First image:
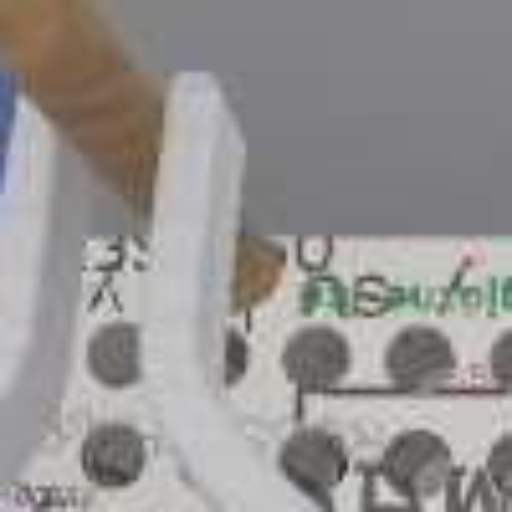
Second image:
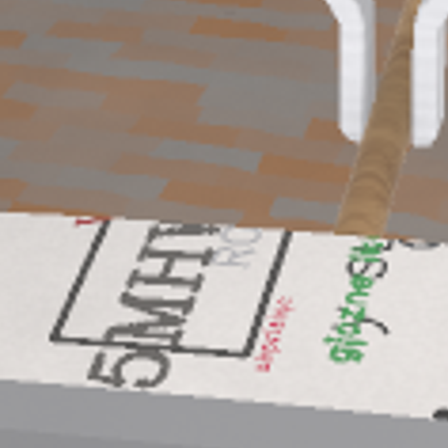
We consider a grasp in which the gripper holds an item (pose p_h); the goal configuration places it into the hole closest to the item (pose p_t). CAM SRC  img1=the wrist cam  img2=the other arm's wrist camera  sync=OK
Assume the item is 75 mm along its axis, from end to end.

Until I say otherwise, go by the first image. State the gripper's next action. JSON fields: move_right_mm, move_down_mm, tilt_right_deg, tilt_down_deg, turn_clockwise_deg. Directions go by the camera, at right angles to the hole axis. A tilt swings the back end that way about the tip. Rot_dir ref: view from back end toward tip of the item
{"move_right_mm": 1.4, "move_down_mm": 2.5, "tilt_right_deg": 1, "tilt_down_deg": 3, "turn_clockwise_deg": 0}
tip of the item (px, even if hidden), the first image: [246, 274]
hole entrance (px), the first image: [316, 358]
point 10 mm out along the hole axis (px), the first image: [296, 339]
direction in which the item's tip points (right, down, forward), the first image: [0.01, 0.34, 0.94]
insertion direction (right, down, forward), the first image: [0.00, 0.29, 0.96]
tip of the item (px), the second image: [354, 247]
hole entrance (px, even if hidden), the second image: [325, 368]
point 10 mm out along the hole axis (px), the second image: [341, 312]
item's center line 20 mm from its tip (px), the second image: [378, 162]
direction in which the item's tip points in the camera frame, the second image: [-0.14, 0.74, -0.66]
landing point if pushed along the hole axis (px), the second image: [314, 383]
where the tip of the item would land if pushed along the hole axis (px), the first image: [303, 333]
